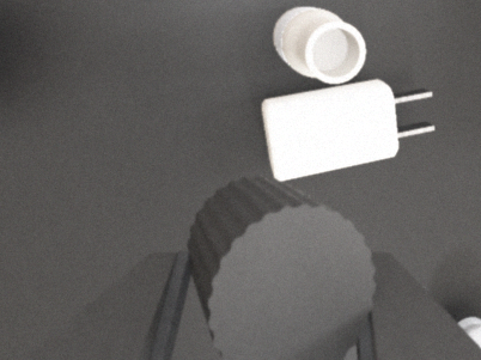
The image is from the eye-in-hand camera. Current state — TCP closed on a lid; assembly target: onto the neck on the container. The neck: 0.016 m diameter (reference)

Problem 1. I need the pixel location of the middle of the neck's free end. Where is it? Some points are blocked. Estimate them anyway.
[336, 53]
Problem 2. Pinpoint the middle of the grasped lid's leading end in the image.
[253, 240]
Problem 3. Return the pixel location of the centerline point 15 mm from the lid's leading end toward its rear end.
[280, 272]
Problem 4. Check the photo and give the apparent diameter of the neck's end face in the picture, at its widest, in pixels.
62
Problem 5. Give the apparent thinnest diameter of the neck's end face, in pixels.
59
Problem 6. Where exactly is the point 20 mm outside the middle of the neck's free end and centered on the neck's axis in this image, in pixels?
[361, 65]
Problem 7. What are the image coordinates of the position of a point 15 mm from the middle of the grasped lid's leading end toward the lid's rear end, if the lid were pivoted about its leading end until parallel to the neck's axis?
[264, 297]
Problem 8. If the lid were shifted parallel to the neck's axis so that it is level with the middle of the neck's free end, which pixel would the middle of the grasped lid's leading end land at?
[239, 160]
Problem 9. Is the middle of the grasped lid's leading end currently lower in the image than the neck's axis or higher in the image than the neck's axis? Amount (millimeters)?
26.8 mm lower
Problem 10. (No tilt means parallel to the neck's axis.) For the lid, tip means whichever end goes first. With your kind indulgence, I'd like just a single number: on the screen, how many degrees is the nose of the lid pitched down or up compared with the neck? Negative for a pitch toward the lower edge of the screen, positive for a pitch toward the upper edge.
-12.3°
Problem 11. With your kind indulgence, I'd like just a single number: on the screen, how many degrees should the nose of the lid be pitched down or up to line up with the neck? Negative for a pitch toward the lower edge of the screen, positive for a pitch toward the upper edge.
+12.3°
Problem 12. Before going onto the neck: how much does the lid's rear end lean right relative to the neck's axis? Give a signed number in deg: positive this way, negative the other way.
+9.2
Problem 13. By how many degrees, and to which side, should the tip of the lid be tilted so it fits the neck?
9.2° to the right
